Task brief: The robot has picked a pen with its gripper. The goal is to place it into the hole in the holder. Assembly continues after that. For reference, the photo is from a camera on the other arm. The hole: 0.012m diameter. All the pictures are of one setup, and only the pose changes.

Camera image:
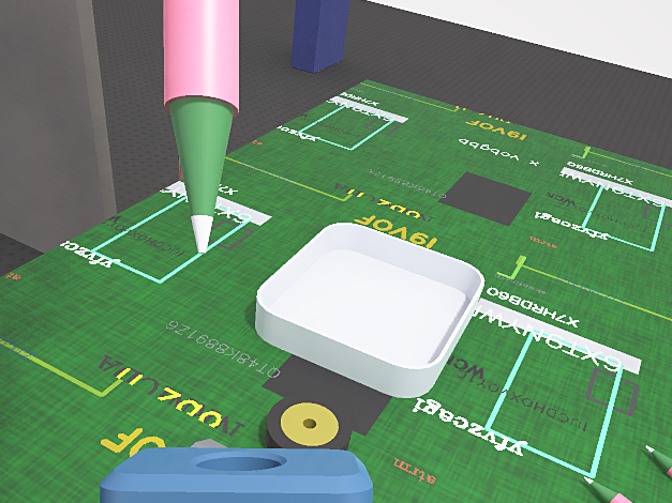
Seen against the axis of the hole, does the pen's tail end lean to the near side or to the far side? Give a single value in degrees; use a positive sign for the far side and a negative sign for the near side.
1.3
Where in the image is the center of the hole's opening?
(239, 460)
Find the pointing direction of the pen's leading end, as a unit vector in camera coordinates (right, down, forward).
[-0.01, 1.00, 0.06]

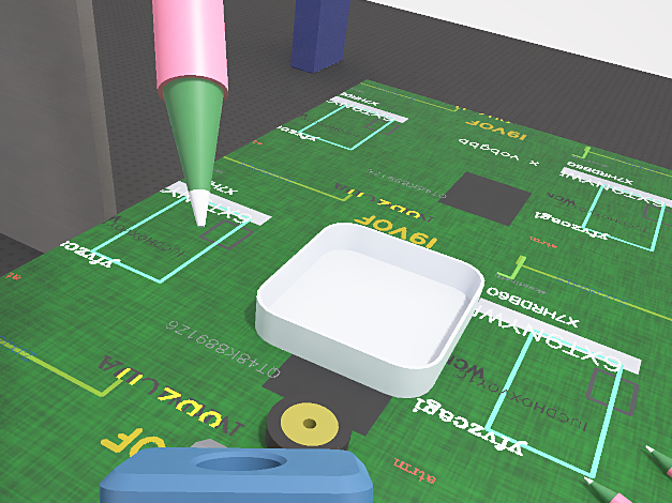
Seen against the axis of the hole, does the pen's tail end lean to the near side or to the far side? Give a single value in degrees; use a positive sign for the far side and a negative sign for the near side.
6.4
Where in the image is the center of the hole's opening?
(239, 460)
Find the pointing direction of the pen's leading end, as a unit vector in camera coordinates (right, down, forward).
[0.06, 1.00, -0.02]

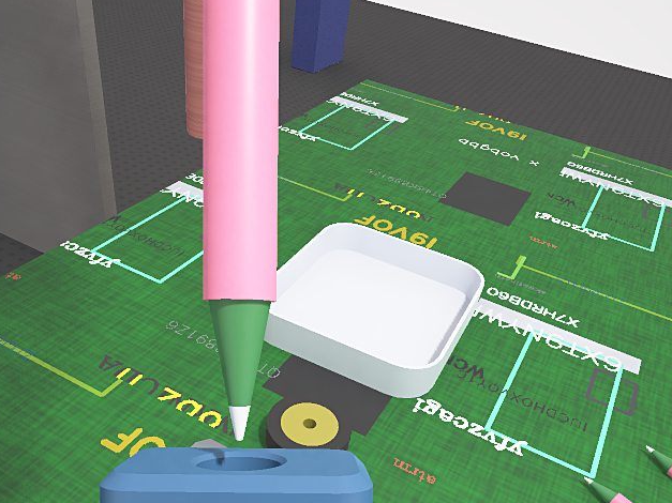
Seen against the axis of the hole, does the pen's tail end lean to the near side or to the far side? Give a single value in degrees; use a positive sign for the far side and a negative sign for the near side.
0.0
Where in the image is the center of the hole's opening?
(239, 460)
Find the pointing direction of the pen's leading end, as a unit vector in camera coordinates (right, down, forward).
[-0.01, 1.00, 0.08]

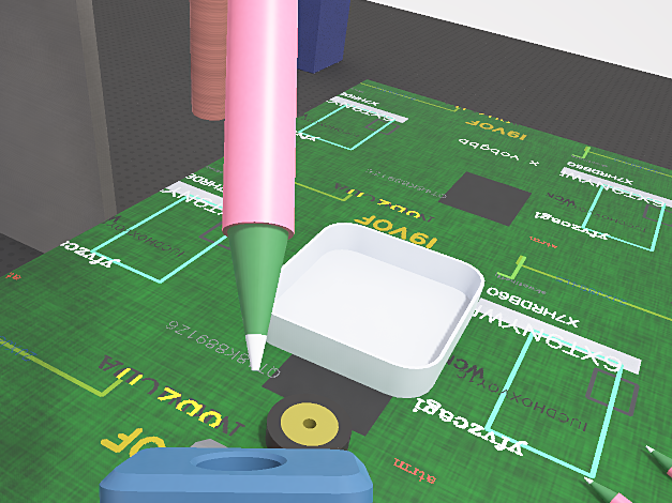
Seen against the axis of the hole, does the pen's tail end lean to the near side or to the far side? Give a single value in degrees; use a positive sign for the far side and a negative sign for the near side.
8.0
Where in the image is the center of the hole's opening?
(239, 460)
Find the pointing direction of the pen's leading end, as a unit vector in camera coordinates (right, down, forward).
[-0.02, 1.00, -0.06]

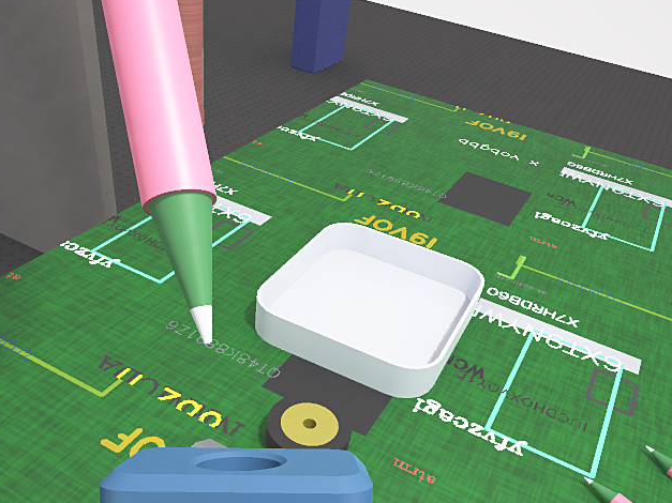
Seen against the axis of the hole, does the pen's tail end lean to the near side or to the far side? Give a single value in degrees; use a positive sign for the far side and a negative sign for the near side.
8.6
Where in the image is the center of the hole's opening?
(239, 460)
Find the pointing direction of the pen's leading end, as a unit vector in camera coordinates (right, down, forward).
[0.20, 0.98, -0.04]

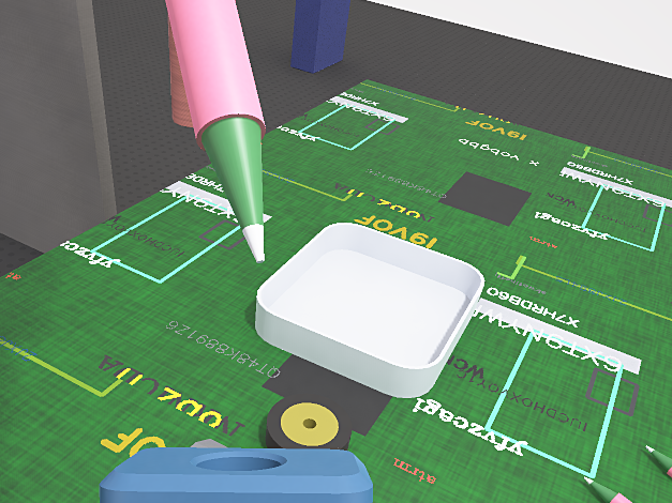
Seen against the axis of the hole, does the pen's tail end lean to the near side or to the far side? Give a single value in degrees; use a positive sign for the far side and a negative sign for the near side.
14.9
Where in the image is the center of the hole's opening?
(239, 460)
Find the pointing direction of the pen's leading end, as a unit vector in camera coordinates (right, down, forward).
[0.23, 0.96, -0.15]

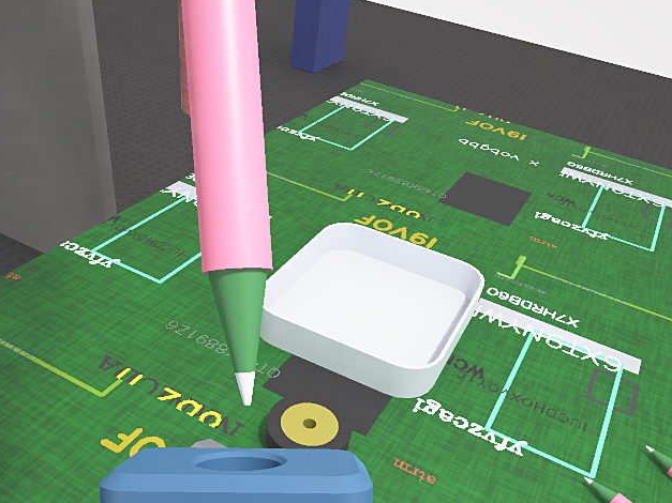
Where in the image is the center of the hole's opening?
(239, 460)
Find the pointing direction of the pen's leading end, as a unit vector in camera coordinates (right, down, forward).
[0.06, 0.99, 0.09]

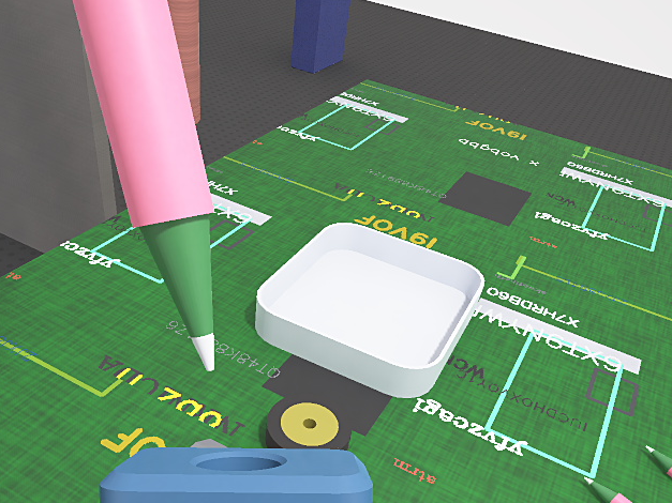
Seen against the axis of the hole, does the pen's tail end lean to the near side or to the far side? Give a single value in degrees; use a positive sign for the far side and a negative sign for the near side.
-10.8
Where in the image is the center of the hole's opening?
(239, 460)
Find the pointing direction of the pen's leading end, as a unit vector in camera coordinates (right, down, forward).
[0.18, 0.94, 0.29]
